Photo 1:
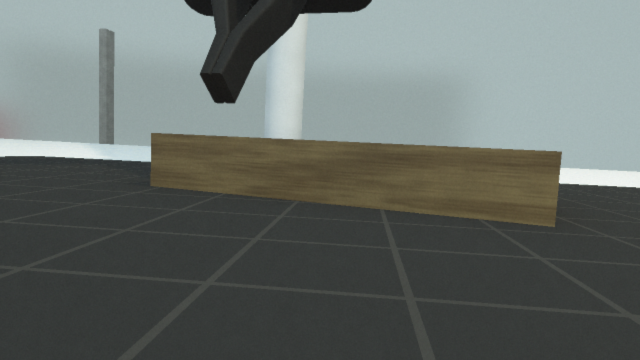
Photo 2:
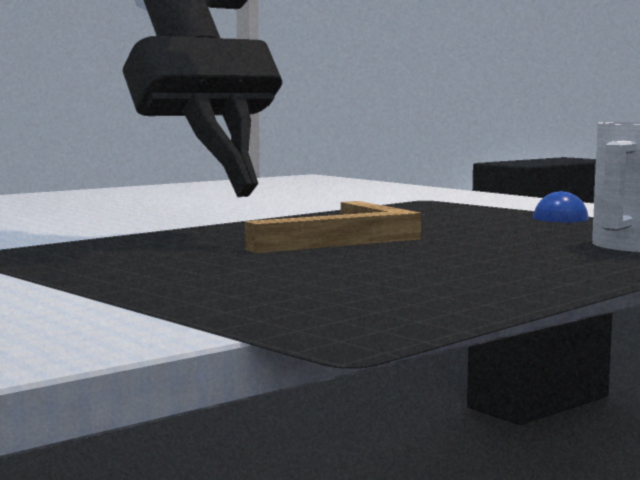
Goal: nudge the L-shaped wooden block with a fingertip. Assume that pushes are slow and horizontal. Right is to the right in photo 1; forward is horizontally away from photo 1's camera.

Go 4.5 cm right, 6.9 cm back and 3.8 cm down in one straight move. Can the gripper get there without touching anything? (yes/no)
no
